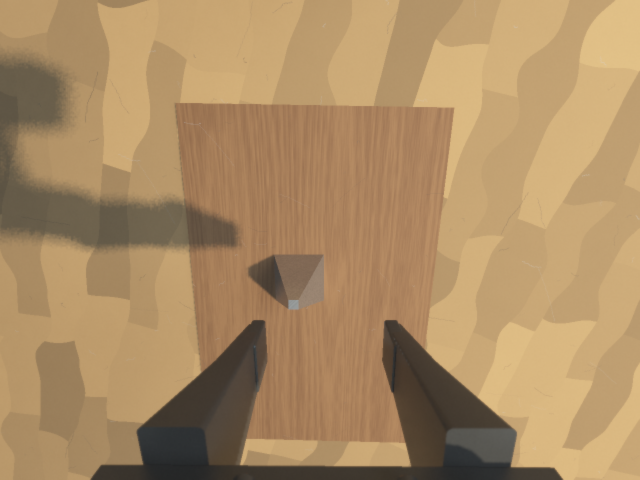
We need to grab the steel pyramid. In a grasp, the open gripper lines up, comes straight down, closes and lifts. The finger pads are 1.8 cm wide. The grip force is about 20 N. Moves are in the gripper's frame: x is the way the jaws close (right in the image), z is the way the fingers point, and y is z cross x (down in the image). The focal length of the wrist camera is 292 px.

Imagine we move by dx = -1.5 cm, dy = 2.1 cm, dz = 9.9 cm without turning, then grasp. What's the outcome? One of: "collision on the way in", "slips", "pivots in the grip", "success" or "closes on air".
success

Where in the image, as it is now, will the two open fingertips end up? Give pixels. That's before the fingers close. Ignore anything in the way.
(272, 291) and (337, 290)

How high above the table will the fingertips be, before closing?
3.0 cm

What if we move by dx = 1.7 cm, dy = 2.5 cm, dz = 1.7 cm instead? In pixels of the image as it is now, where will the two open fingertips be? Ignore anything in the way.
(307, 364) and (406, 364)

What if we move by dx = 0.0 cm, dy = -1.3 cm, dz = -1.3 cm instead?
(258, 330) and (390, 330)
